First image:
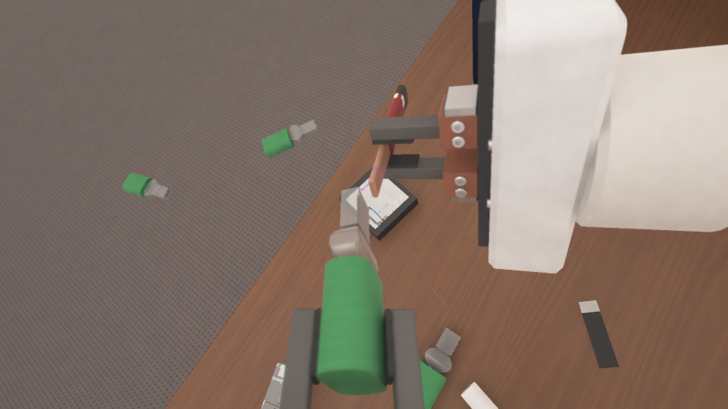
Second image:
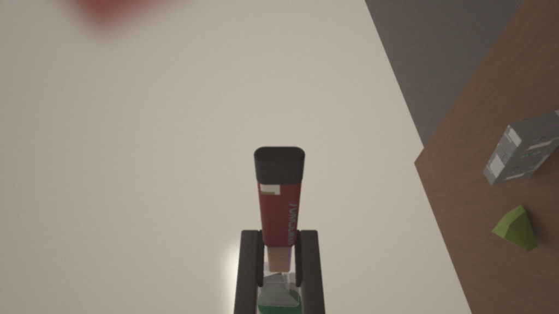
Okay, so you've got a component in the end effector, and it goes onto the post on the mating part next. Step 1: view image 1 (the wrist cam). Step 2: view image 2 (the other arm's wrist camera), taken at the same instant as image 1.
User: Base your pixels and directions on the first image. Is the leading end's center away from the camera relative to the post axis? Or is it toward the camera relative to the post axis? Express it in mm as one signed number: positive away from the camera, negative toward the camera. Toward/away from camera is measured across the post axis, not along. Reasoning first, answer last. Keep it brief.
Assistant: The first image: leading end at (355, 200), post at (372, 190)
The second image: leading end at (272, 267), post at (279, 269)
Let g be the gap along the axis, d the offset away from the first image's camera, and s the offset to the right in the first image
s ≈ -6.2 mm
In the first image it looks 6.7 mm out along the axis: 0.7 g + 0.71 d + 0.02 s = 6.7
In the second image it looks -3.8 mm across the axis (right is positive): 0.9 d + 0.43 s = -3.8
Solving: g = 11.0 mm, d = -1.3 mm
Answer: -1.3
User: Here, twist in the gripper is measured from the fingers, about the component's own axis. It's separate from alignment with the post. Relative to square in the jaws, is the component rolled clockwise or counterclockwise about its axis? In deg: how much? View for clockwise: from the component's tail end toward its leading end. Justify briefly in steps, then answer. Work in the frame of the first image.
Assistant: Across its leading end, its midline runs from (347, 201) to (364, 198)
Square in the fingers, that would run from (346, 200) to (364, 200)
So it's rolled about 19° counterclockwise
Answer: 19° counterclockwise
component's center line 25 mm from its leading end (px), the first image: (355, 245)
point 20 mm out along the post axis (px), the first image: (363, 220)
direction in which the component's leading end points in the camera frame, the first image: [-0.01, -0.75, 0.66]
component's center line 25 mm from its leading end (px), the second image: (277, 290)
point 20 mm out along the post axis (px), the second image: (279, 281)
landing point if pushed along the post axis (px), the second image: (272, 260)
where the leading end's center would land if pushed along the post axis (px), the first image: (361, 184)
